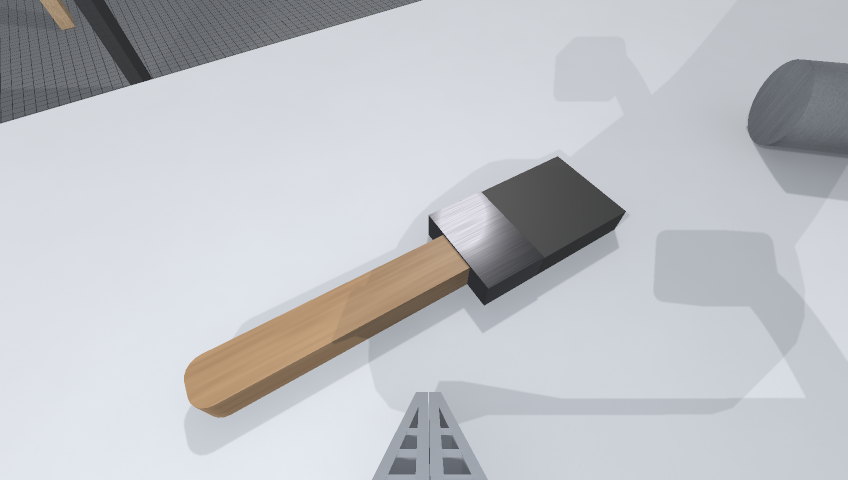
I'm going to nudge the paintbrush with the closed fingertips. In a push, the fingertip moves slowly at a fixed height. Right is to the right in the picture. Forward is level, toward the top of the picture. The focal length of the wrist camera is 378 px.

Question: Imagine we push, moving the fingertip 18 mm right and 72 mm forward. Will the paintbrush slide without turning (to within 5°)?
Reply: Yes
